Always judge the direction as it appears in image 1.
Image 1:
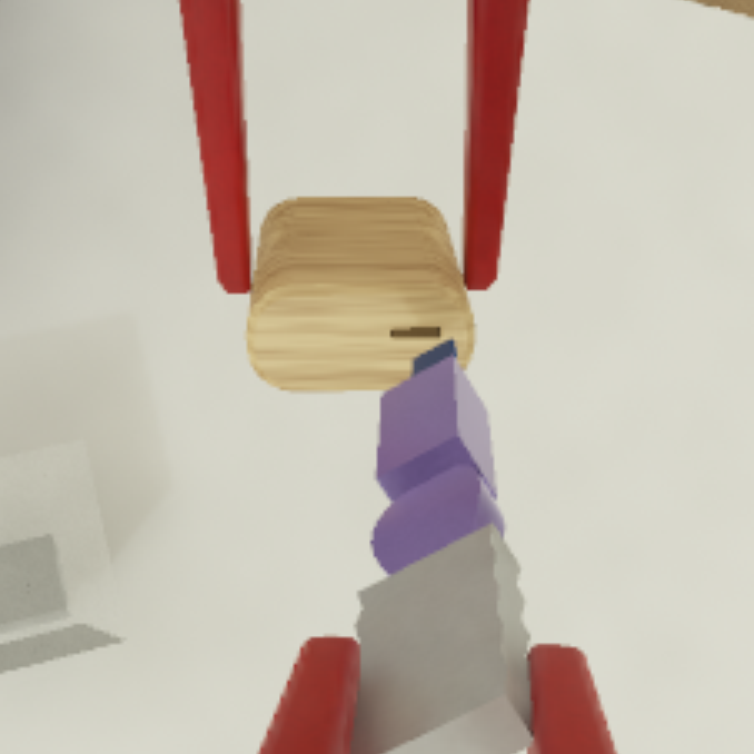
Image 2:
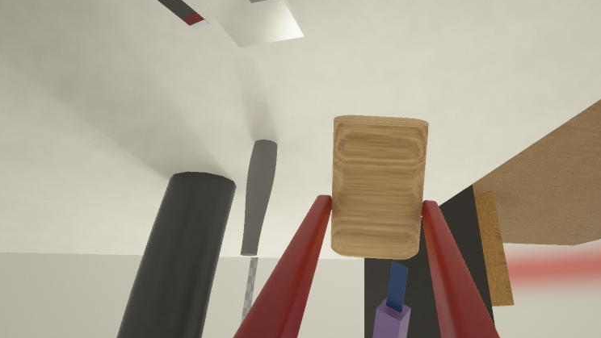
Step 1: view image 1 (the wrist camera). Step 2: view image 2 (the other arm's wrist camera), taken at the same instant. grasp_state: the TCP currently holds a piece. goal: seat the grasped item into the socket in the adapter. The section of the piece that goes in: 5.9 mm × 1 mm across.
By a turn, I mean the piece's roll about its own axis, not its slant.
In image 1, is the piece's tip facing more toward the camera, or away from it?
Away
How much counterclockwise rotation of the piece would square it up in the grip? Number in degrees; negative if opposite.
-32
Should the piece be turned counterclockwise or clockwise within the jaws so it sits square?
Clockwise
